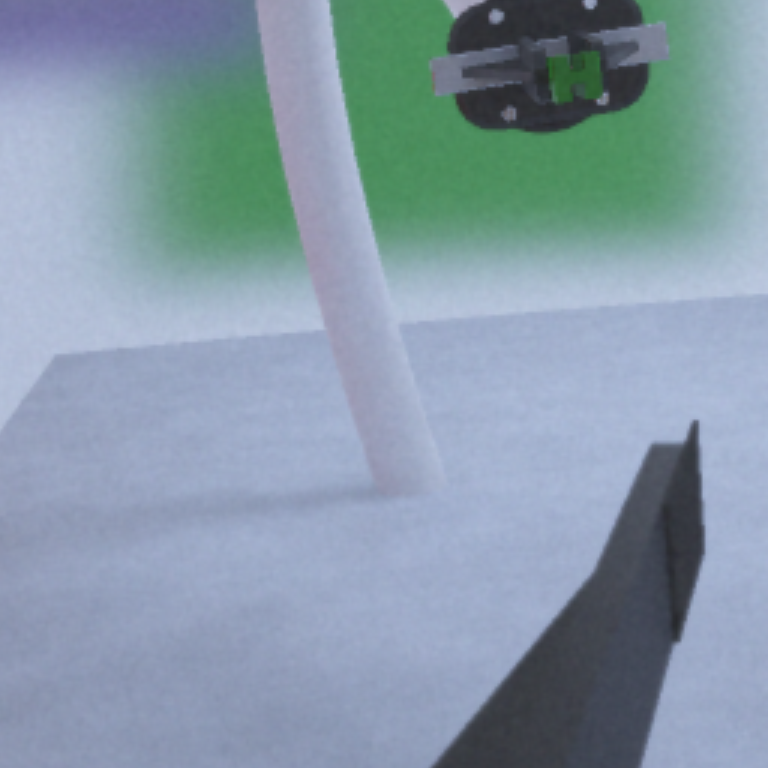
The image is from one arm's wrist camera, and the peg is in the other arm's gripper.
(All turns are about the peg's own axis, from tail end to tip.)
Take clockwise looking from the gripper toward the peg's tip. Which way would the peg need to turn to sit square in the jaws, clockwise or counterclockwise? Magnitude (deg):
2° clockwise
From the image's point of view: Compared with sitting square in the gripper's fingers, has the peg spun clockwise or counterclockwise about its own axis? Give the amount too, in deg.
2° clockwise
